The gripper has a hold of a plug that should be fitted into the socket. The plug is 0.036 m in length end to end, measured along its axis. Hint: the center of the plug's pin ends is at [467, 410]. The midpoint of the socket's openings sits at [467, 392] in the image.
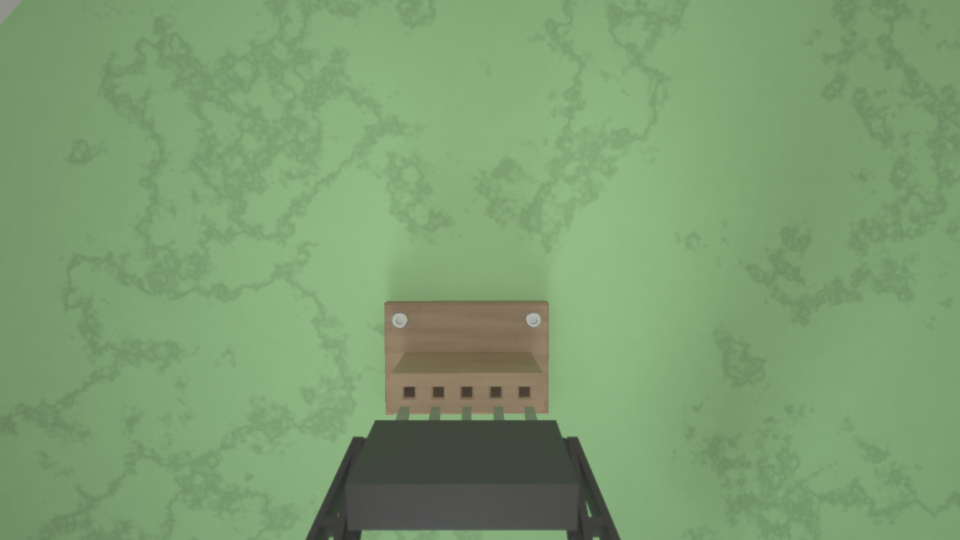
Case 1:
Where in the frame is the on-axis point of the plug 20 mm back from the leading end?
[464, 455]
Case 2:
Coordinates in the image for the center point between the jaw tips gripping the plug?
[465, 442]
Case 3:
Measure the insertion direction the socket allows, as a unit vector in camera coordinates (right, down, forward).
[-0.01, -0.05, 1.00]
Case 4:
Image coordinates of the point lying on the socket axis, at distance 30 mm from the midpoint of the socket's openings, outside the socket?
[465, 438]
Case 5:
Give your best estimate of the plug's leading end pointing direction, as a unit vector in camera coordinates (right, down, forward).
[0.00, -0.16, 0.99]
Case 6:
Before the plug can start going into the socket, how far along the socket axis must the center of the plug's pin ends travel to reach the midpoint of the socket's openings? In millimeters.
8.7 mm
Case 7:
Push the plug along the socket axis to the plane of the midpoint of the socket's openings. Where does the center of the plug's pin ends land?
[467, 399]
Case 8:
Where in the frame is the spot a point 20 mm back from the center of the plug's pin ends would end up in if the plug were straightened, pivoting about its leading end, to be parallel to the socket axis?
[465, 445]
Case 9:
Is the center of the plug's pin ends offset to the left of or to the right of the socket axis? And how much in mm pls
0.2 mm right
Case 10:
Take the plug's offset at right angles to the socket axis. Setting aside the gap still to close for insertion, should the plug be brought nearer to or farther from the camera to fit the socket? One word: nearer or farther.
nearer
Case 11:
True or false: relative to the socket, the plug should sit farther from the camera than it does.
False
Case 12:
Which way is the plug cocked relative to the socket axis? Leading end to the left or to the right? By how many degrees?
0°
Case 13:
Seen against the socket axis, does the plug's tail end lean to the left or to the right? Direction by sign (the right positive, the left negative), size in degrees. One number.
0
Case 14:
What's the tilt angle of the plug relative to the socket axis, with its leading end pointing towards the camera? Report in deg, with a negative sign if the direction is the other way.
+7
